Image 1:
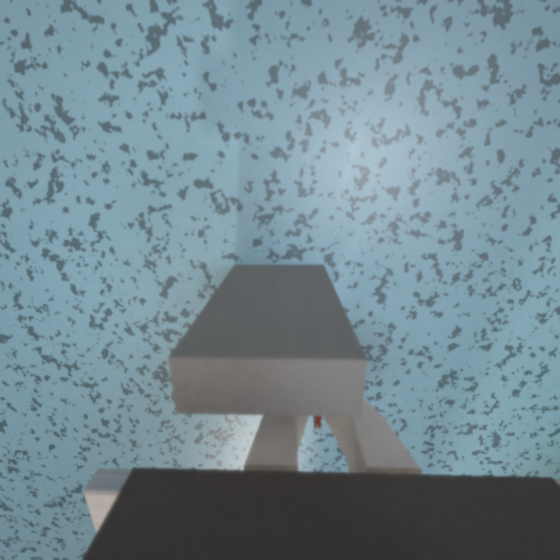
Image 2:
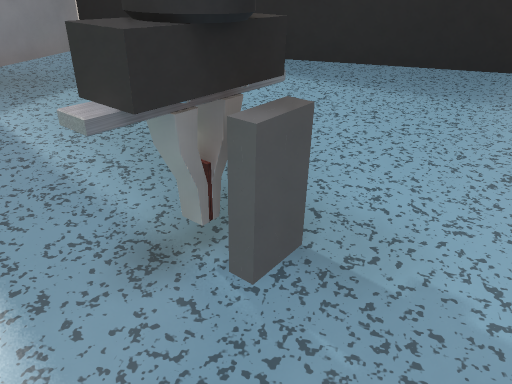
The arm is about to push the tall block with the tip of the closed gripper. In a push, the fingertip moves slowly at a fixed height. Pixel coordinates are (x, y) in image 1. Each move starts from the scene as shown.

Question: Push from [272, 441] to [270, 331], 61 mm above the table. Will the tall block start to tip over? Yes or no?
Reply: Yes

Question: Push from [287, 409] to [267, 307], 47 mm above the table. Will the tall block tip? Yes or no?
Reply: Yes
